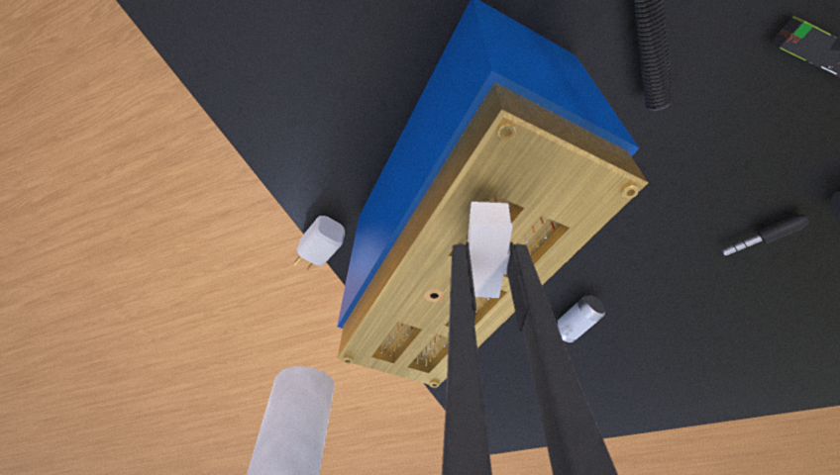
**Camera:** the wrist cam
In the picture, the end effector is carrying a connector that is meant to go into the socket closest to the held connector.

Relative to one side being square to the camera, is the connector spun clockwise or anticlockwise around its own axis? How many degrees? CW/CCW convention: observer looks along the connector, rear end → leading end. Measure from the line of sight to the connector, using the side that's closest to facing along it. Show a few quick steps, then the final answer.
Across its leading end, its midline runs from x=467, y=237 to x=501, y=239
Square to the camera, that would run from x=467, y=239 to x=502, y=237
So it's rolled about 8° clockwise
Final answer: 8 degrees clockwise
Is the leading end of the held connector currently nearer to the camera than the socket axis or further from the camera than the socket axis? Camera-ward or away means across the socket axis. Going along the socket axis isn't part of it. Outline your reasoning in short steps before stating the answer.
Leading end at x=484, y=238, socket at x=484, y=232
Gap along the axis ≈ 7.3 mm
Pushed straight in, it lands at x=483, y=227
Its miss has a component of 5.7 px nearer to the camera
Scale that way ≈ 1.69 px/mm
Offset = 5.7 / 1.69 = 3.4 mm
Final answer: Nearer
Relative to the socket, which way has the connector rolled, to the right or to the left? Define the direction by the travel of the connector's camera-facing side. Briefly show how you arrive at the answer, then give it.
Across its leading end, its midline runs from x=467, y=237 to x=501, y=239
Matched to the socket, that would run from x=470, y=232 to x=499, y=244
So it's rolled about 26° to the left
Final answer: Left
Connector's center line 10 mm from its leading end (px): x=485, y=254
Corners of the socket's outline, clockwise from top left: x=494, y=194, x=524, y=207, x=475, y=265, x=448, y=255
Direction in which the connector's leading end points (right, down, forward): [0.07, -0.66, 0.74]
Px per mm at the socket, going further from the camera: 1.7
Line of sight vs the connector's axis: 42 degrees
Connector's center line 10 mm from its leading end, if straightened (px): x=487, y=254
